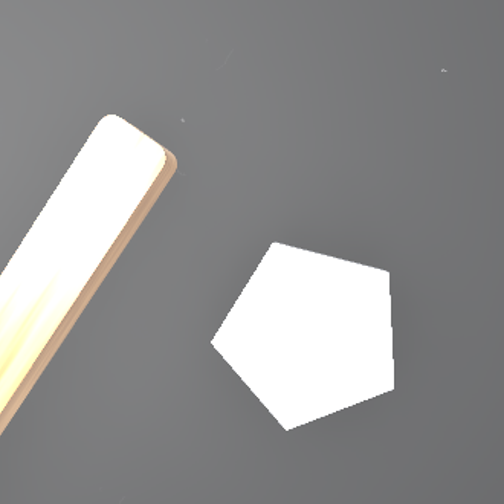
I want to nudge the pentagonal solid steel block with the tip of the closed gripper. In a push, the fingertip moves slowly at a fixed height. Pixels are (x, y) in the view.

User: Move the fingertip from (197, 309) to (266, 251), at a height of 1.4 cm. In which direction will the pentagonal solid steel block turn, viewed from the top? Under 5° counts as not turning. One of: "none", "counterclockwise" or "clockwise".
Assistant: clockwise
